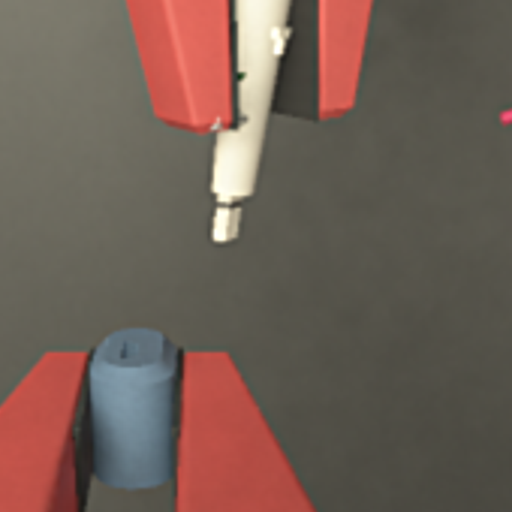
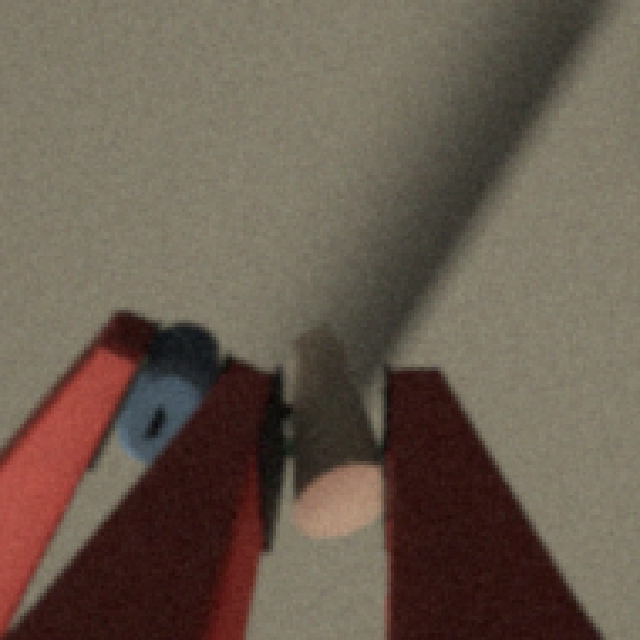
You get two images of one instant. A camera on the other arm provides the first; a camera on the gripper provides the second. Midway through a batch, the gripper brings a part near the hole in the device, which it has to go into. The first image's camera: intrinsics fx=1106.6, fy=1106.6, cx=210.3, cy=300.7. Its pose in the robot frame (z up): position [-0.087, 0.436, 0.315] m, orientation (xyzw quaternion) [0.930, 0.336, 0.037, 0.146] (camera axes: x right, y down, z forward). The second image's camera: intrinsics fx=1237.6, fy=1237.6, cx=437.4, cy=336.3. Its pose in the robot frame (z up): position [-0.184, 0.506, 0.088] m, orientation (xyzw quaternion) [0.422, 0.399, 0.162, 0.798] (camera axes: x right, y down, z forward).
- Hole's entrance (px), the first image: (130, 350)
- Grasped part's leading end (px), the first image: (226, 238)
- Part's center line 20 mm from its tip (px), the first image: (244, 106)
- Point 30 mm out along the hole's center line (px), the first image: (124, 120)
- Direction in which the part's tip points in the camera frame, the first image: [-0.13, 0.94, 0.31]
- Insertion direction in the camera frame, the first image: [0.00, 0.95, 0.31]
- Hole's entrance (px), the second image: (156, 424)
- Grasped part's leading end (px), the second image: (314, 332)
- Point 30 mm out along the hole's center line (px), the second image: (120, 537)
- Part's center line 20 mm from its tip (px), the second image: (327, 408)
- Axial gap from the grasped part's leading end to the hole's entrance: 8 mm
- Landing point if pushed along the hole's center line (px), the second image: (316, 310)
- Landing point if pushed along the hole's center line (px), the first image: (226, 288)
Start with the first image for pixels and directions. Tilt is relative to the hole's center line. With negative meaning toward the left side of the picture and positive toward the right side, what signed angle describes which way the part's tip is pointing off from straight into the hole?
-7°
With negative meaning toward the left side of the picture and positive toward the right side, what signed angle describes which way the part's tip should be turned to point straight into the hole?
+7°
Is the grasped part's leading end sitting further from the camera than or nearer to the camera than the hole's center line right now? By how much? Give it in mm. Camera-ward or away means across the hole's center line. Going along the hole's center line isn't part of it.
27 mm further
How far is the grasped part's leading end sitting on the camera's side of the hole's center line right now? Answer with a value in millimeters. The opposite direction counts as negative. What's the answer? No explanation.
-27
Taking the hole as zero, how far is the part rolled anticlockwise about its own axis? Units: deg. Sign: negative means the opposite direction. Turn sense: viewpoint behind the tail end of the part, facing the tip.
-31
